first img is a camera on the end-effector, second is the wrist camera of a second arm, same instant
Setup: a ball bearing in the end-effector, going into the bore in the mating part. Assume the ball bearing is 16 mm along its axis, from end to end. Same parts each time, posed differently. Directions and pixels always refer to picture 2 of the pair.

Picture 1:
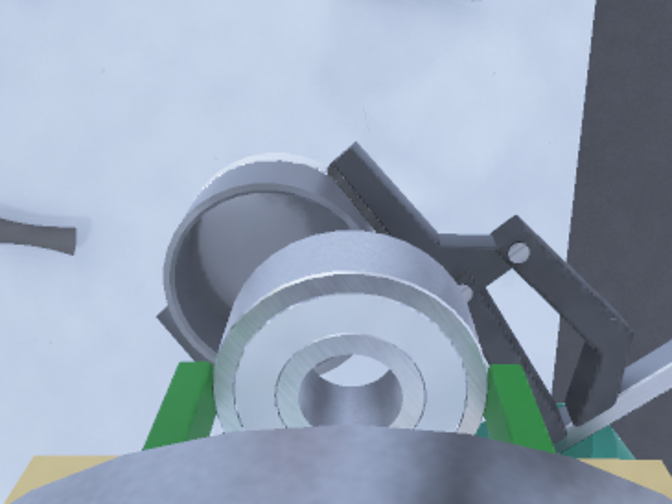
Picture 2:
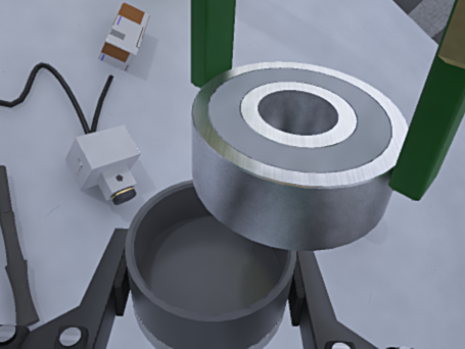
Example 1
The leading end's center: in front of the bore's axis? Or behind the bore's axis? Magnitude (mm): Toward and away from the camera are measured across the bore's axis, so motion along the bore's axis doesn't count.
In front, 5.6 mm
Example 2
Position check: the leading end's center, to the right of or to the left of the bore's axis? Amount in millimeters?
Right, 17.1 mm
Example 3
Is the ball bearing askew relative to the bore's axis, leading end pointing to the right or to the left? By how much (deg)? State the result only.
0.0°
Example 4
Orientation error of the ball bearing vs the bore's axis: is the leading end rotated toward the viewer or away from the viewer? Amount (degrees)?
0.0°
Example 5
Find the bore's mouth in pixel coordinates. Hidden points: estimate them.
(211,237)

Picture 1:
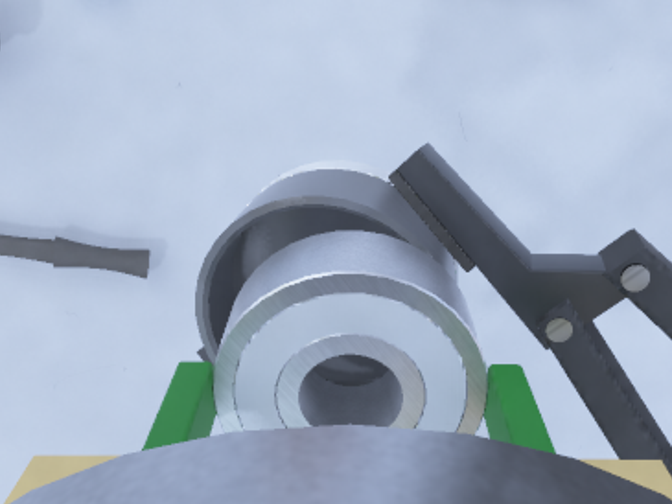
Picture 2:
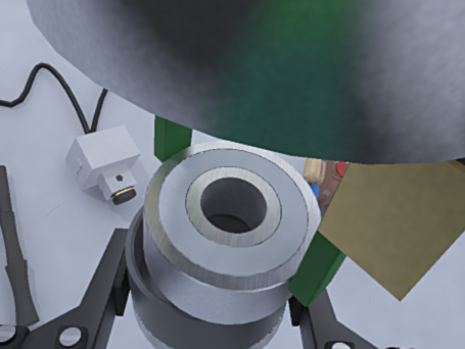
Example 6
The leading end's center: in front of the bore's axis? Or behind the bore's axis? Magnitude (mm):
In front, 4.8 mm
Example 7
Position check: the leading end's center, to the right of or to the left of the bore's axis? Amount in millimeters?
Right, 3.8 mm
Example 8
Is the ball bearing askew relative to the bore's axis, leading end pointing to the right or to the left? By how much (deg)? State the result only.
Left, 5.3°
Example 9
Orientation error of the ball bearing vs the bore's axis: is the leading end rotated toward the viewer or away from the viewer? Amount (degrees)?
Away, 6.5°
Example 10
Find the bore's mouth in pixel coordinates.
(211,237)
